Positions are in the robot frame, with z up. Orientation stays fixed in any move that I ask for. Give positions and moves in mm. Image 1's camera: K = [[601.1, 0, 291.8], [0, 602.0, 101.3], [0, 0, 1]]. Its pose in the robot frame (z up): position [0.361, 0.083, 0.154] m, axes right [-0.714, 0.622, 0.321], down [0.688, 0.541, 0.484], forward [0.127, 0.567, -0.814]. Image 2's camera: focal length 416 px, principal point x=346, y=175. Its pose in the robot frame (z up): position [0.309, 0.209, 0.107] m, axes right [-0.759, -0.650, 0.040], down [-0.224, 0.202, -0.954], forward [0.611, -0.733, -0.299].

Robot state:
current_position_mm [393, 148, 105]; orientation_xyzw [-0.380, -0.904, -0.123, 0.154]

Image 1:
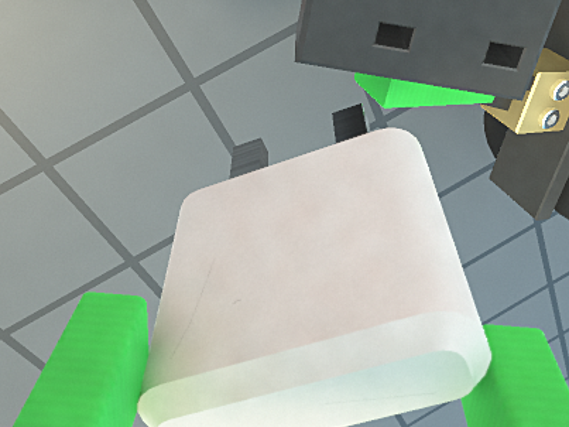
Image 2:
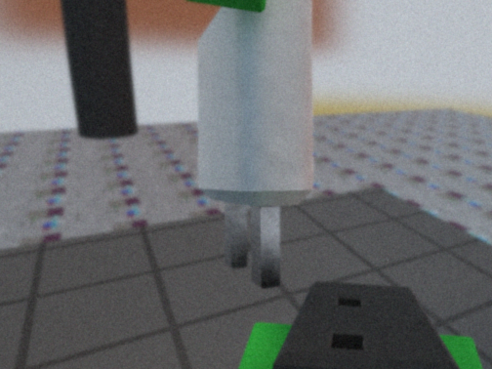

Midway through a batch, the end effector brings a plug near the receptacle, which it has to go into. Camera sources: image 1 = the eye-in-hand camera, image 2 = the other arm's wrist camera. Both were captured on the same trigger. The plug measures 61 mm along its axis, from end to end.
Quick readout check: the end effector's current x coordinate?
393 mm
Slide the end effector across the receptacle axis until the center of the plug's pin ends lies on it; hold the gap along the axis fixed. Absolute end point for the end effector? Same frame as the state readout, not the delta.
[360, 152, 114]
